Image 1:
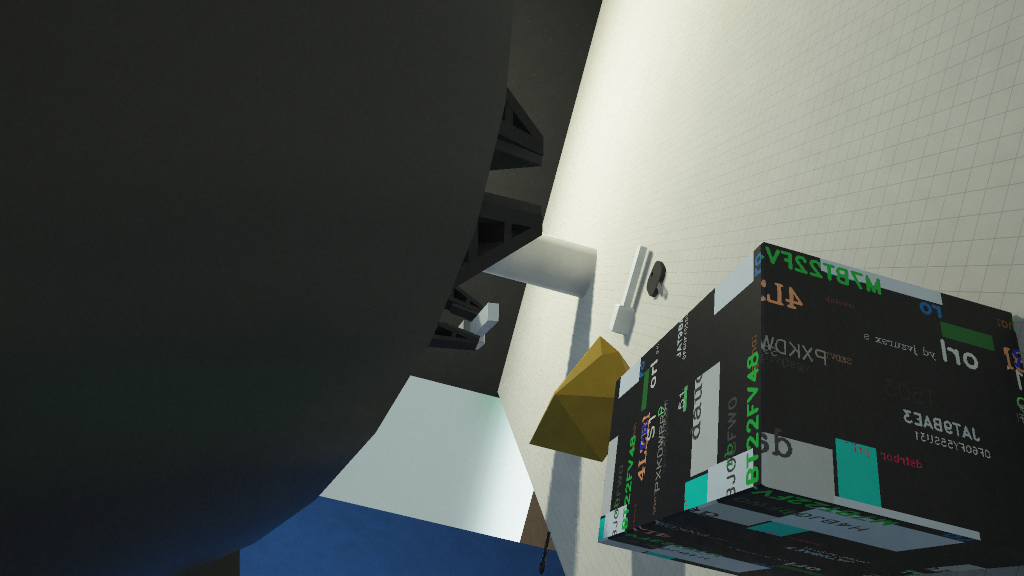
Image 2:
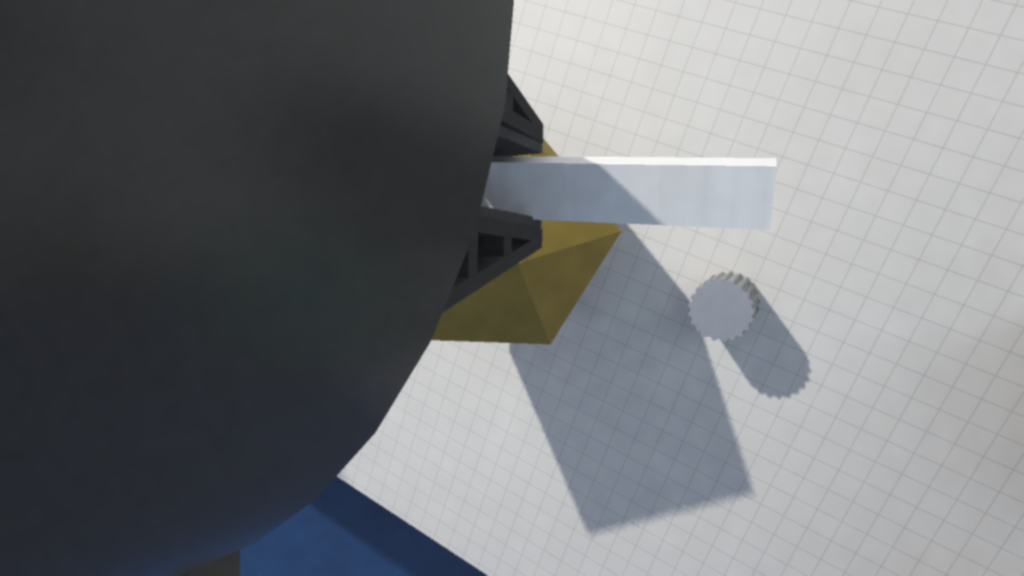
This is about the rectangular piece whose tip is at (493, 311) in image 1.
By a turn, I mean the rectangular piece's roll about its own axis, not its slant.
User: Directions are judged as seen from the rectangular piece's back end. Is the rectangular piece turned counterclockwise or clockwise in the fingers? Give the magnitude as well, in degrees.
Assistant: 20° clockwise
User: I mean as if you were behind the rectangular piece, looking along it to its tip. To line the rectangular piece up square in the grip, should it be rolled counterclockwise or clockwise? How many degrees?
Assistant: 20° counterclockwise
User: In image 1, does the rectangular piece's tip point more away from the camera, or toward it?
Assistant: Toward
